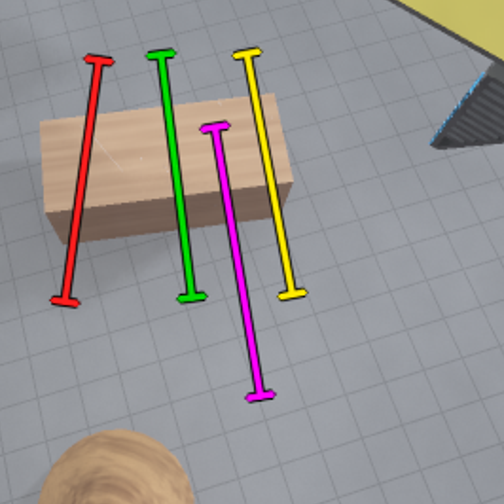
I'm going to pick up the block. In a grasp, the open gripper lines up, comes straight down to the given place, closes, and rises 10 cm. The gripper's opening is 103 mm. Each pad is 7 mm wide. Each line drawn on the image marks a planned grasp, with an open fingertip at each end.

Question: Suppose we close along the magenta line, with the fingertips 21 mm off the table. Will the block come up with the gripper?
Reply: No
